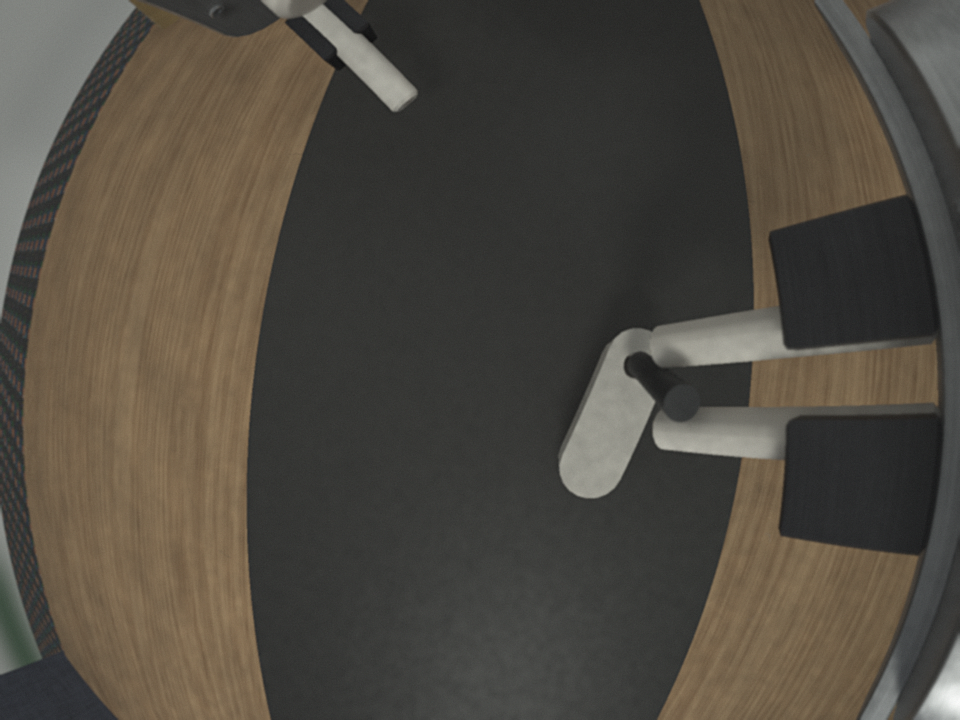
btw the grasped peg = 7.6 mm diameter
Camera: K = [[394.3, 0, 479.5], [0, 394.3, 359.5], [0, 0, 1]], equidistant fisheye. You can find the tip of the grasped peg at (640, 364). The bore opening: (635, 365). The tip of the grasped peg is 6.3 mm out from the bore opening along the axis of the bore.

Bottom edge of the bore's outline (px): (635, 378)
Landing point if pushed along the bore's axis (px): (635, 365)
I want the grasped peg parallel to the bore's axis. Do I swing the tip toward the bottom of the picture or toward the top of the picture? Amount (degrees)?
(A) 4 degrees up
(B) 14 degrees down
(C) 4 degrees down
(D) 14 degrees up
B
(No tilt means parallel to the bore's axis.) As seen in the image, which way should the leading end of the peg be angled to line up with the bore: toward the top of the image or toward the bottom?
bottom
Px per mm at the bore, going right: 3.1
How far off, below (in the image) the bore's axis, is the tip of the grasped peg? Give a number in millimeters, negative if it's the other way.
0.0
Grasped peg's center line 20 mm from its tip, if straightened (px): (658, 358)
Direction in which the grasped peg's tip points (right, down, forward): [0.19, -0.17, 0.97]
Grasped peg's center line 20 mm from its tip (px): (656, 379)
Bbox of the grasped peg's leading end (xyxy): [627, 351, 652, 376]
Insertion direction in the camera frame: [0.18, 0.08, 0.98]
